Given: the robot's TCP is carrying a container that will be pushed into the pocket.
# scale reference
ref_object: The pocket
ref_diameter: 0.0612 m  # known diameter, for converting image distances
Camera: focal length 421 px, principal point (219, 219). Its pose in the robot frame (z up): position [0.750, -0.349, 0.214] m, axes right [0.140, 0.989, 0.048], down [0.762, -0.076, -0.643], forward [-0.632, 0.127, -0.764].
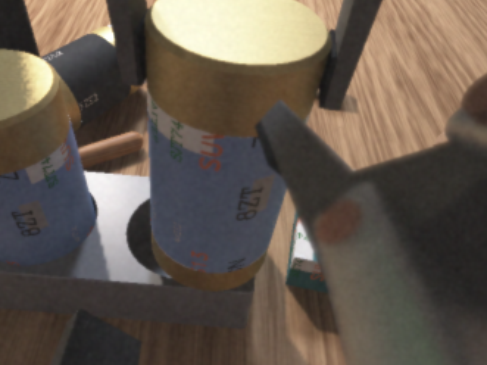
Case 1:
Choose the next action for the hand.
Swing the container's top 3.0° to the left, pivoting on its leading end. Shift the container 13 mm to the left and 15 mm further from the camera. Then guide it straight in.

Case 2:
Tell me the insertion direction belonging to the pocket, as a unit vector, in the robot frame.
[0.00, 0.00, -1.00]

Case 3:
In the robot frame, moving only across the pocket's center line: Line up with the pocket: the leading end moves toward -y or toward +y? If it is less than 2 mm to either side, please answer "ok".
-y

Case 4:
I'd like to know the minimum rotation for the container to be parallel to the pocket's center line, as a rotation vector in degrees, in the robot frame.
[3, 1, 0]
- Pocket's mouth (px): (184, 229)
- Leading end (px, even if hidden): (209, 243)
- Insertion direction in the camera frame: [-0.05, 0.64, 0.76]
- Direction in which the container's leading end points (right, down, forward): [-0.10, 0.65, 0.75]
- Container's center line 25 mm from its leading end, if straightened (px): (211, 211)
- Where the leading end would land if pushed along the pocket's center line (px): (209, 252)
